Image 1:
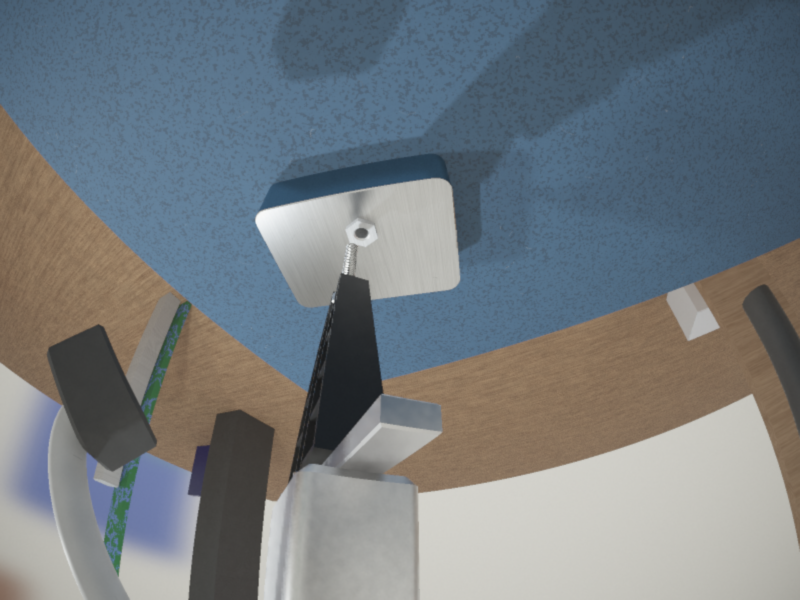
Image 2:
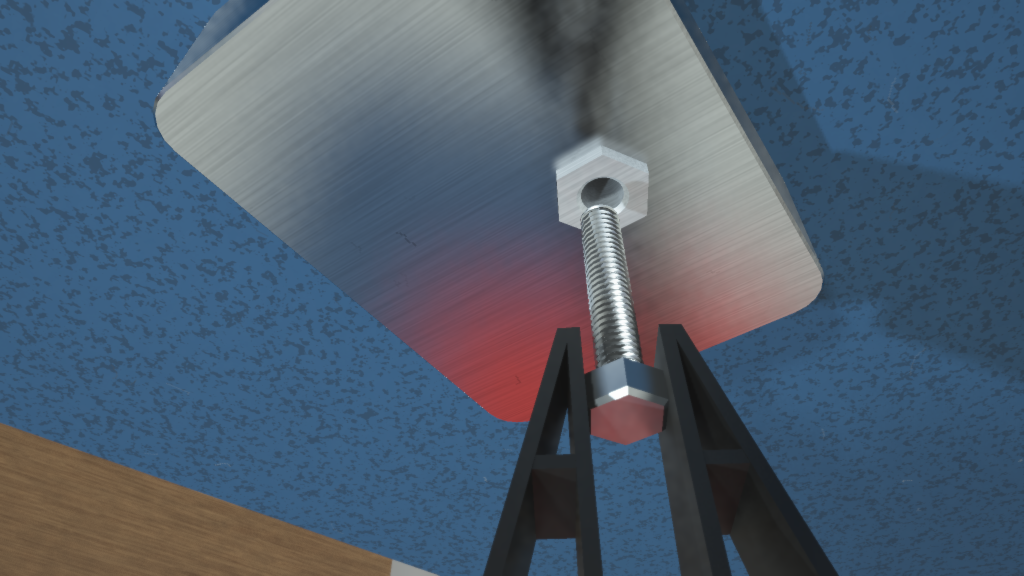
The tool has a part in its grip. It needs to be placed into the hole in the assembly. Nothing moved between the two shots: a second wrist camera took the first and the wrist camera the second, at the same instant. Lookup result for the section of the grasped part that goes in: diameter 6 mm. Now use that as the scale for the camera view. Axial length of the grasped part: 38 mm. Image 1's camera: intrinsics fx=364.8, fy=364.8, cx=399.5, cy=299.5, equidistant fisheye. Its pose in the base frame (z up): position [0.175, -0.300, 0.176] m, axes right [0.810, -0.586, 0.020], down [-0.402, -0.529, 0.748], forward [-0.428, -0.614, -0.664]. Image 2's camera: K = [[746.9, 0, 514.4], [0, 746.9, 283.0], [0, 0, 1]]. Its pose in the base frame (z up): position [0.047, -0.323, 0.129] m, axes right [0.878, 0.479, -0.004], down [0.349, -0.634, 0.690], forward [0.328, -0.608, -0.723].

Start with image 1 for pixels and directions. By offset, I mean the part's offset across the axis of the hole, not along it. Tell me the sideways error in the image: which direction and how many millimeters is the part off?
Left, 3.9 mm
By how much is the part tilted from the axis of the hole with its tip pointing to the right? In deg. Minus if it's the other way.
1
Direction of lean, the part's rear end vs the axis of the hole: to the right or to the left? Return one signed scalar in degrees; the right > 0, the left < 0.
-1
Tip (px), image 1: [352, 247]
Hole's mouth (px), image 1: [361, 234]
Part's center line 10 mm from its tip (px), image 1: [350, 260]
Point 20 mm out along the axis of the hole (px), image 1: [359, 260]
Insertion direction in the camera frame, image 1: [-0.02, -0.75, 0.66]
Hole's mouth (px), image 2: [602, 198]
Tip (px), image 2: [599, 219]
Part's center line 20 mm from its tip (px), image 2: [612, 312]
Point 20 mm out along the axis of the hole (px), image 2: [614, 281]
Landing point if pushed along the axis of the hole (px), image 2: [594, 180]
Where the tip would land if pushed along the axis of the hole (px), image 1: [353, 234]
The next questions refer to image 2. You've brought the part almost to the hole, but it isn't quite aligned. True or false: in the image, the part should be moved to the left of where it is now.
False
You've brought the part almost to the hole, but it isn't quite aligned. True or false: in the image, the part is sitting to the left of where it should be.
True
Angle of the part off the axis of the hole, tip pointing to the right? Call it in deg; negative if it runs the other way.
0
